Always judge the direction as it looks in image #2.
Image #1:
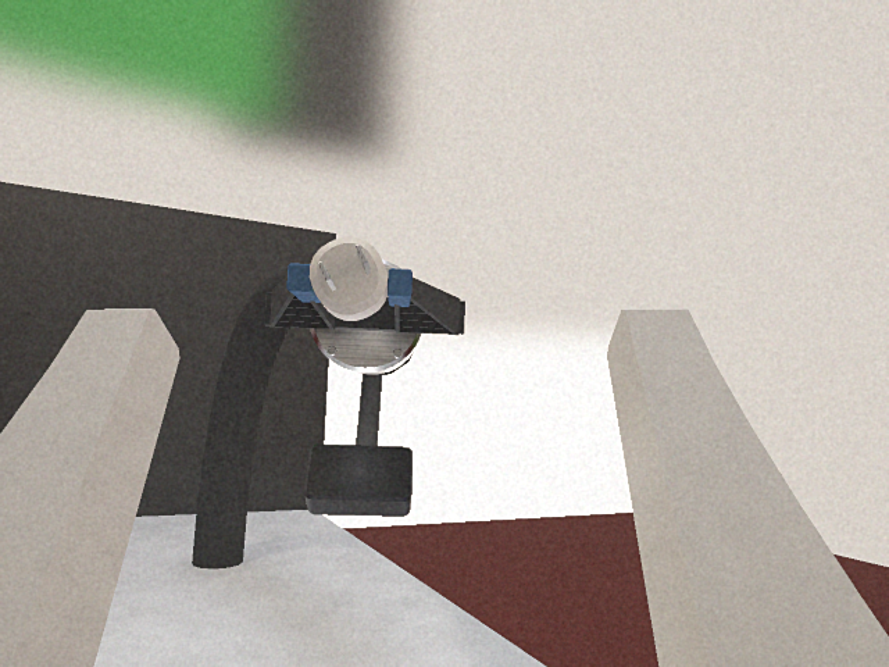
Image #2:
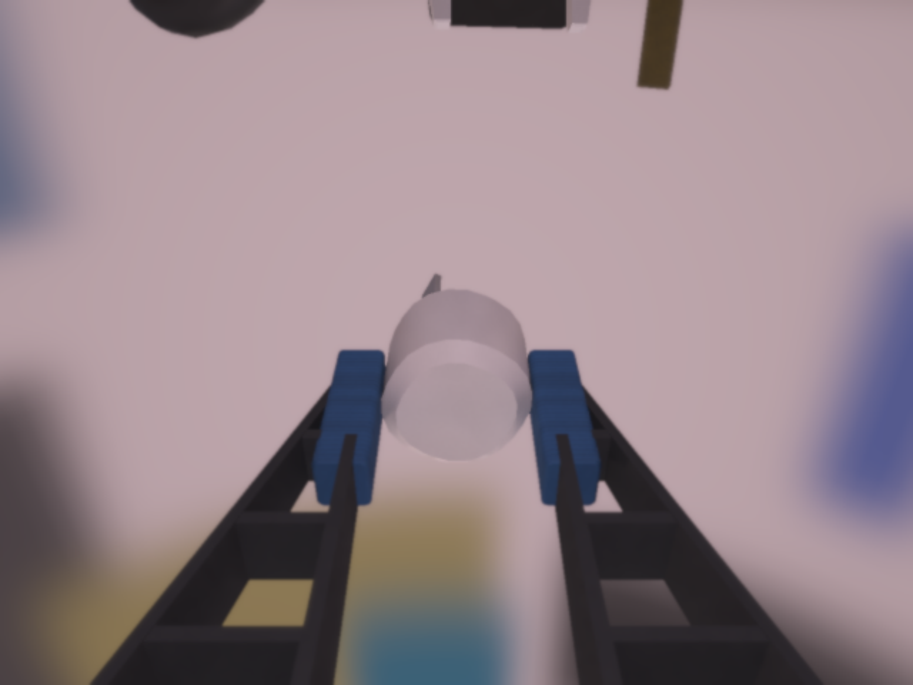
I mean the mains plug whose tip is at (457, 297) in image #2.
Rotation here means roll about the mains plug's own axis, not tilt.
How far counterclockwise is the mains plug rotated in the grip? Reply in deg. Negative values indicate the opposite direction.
-28
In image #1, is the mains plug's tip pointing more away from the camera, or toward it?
toward
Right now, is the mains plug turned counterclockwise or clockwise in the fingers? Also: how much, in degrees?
clockwise, 28°
